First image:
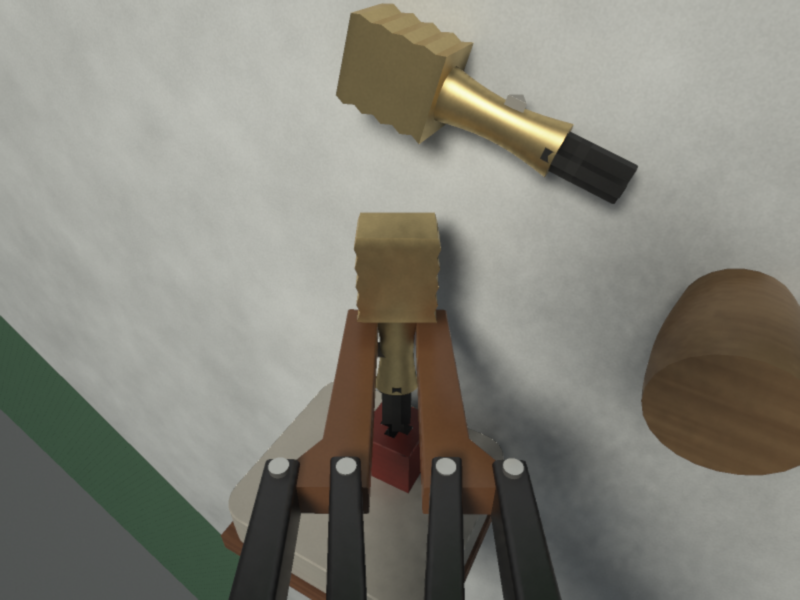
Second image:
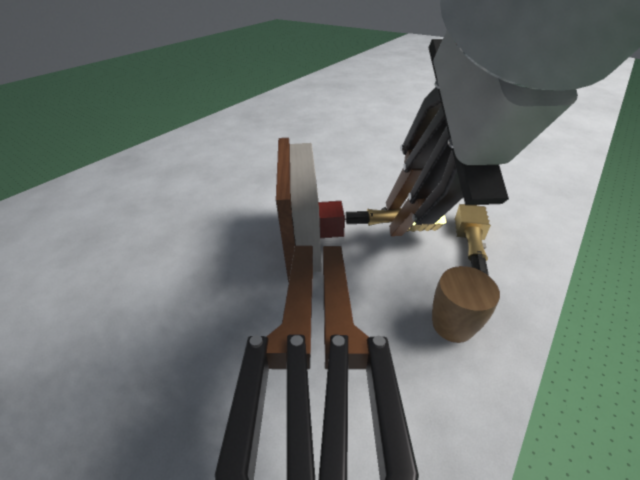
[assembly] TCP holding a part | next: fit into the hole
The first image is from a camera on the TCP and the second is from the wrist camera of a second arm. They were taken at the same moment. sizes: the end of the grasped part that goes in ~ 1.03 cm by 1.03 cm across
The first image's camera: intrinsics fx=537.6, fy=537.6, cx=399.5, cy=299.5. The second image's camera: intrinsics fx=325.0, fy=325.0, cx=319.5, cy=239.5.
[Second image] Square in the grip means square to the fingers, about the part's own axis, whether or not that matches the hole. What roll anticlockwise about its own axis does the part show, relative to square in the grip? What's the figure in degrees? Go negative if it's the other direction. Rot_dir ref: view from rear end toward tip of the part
0.0
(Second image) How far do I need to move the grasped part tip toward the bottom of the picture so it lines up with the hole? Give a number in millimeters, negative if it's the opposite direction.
0.1
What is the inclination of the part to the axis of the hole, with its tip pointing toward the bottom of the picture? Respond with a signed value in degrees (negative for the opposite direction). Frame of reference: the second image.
-1.6
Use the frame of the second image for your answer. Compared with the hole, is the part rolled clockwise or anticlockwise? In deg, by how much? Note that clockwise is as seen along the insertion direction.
28.5° anticlockwise
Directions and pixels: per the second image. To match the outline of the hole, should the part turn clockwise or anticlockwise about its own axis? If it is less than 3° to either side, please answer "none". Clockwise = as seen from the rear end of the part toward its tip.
Clockwise
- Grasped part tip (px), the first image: [396, 421]
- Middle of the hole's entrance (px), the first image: [396, 425]
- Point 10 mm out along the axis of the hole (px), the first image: [396, 406]
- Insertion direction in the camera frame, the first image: [0.00, 0.79, 0.61]
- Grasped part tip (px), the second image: [346, 218]
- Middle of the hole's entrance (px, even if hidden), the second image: [343, 218]
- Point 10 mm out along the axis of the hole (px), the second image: [355, 217]
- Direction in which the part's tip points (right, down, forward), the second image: [-1.00, 0.05, -0.07]
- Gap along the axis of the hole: 2.4 mm
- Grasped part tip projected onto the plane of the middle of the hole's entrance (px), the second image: [343, 218]
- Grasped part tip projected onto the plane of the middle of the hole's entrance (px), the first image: [396, 425]
